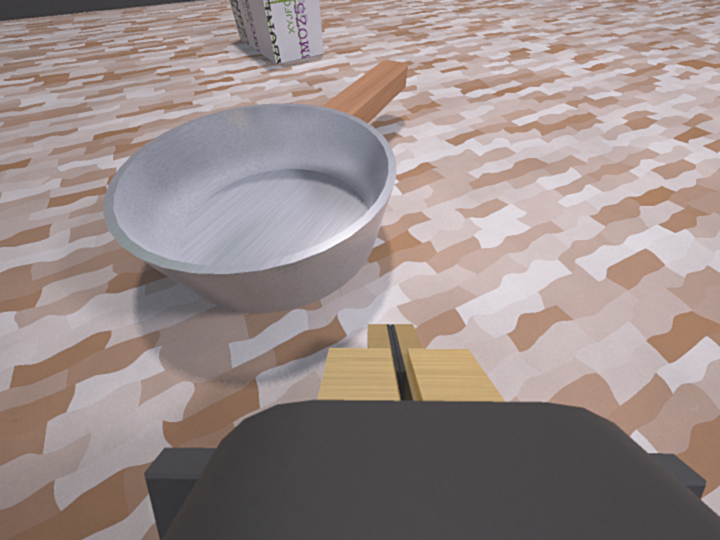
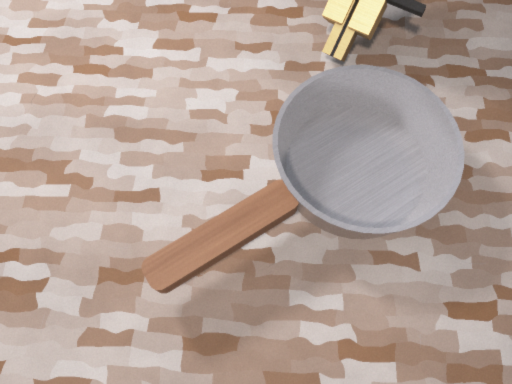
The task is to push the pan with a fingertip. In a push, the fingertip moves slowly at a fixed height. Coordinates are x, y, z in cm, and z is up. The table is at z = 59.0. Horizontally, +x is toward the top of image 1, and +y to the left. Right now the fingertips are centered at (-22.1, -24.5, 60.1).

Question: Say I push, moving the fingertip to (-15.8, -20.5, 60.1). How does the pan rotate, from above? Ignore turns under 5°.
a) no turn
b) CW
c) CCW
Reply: a

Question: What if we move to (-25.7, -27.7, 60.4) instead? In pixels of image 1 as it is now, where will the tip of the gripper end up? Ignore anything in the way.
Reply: (509, 464)

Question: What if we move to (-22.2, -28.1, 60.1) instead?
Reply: (487, 349)

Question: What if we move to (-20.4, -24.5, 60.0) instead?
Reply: (386, 307)

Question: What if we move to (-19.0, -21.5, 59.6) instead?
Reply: (318, 286)
